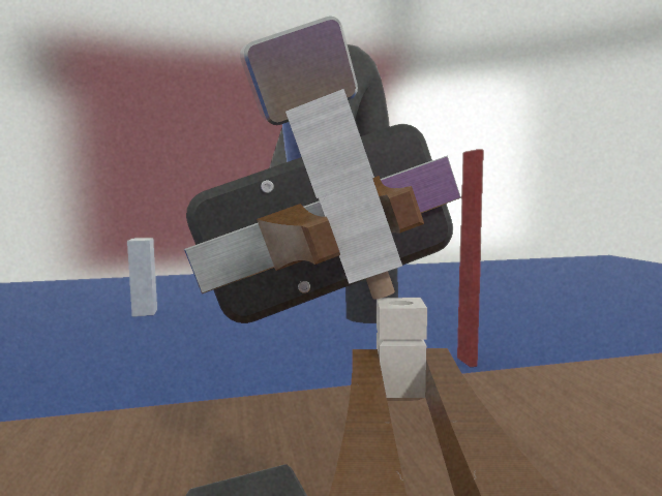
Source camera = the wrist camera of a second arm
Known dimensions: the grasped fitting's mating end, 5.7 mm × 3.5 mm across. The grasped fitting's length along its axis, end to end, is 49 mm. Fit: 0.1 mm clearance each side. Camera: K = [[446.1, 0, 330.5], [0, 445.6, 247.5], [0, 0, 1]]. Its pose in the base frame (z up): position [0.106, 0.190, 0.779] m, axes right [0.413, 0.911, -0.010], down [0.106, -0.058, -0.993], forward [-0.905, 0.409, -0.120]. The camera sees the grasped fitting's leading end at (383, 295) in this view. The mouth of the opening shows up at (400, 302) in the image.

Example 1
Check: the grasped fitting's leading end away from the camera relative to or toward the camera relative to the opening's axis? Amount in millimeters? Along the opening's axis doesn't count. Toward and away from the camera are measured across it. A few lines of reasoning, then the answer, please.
Tip at (383, 295), opening at (400, 302)
Gap along the axis ≈ 1.0 mm
Pushed straight in, it lands at (383, 299)
Its miss has a component of 3.0 px away from the camera
Scale that way ≈ 1.15 px/mm
Offset = 3.0 / 1.15 = 2.6 mm
Answer: Away, 2.6 mm
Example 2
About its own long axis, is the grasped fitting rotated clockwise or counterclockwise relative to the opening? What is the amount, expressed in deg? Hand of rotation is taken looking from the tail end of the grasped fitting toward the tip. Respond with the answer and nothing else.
Clockwise, 4°
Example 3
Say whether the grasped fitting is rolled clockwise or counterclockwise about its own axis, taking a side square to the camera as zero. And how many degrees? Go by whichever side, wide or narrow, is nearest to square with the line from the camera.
Clockwise, 3°
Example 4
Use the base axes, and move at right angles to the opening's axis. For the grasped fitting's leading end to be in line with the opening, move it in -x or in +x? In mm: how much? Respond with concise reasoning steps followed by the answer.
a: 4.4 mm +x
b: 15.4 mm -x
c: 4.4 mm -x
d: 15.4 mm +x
Move right ≈ 4.1 mm, along [0.53, 0.85, 0.00]
Move away from the camera ≈ -2.6 mm, along [-0.84, 0.53, 0.04]
x: 4.1 × 0.53 + -2.6 × -0.84 = 4.4 mm
Answer: a
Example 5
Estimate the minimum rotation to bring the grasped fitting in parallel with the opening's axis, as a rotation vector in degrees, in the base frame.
[-16, 11, 1]
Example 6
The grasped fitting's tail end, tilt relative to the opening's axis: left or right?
Left
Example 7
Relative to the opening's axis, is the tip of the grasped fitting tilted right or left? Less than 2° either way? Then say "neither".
Right
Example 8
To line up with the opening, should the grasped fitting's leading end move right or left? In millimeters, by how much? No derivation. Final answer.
Right, 4.1 mm
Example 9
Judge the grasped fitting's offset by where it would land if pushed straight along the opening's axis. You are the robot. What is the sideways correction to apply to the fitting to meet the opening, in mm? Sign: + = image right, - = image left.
+4.1 mm
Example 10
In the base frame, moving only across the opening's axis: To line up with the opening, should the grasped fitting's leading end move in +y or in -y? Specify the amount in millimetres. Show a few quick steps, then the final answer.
Move right ≈ 4.1 mm, along [0.53, 0.85, 0.00]
Move away from the camera ≈ -2.6 mm, along [-0.84, 0.53, 0.04]
y: 4.1 × 0.85 + -2.6 × 0.53 = 2.1 mm
Answer: +y, 2.1 mm
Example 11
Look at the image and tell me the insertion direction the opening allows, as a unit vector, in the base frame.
[-0.04, 0.02, -1.00]
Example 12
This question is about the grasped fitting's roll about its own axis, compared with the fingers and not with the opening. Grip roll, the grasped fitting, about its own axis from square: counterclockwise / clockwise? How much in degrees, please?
Clockwise, 13°
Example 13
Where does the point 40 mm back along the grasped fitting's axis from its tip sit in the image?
(329, 141)
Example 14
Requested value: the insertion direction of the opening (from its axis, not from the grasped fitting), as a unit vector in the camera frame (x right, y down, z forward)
[0.01, 0.99, 0.16]
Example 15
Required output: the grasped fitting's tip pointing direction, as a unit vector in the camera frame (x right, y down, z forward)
[0.34, 0.94, 0.10]
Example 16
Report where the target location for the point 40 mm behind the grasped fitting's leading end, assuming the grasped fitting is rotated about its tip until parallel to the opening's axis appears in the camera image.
(385, 129)
